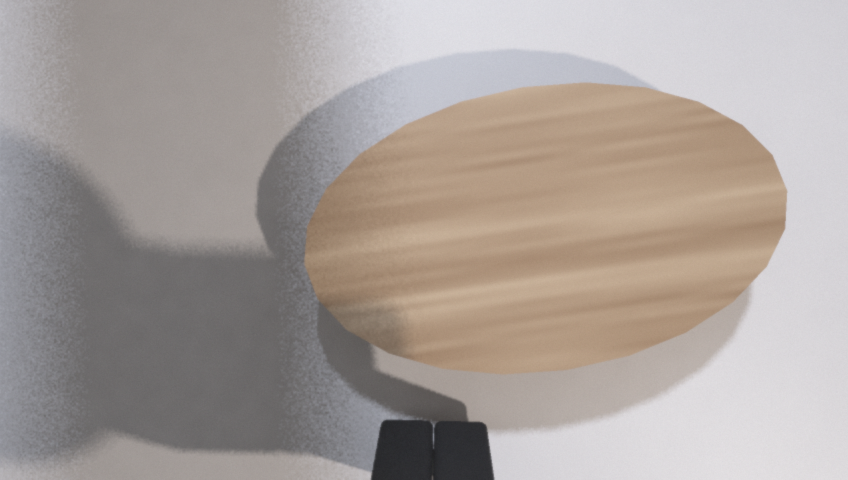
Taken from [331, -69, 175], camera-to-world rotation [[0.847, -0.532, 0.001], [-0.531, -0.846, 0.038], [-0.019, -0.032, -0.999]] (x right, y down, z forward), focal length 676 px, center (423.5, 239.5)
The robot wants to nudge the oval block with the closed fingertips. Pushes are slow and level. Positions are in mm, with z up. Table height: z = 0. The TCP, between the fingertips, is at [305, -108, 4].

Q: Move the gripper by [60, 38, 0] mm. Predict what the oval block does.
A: It slides along with almost no turn.
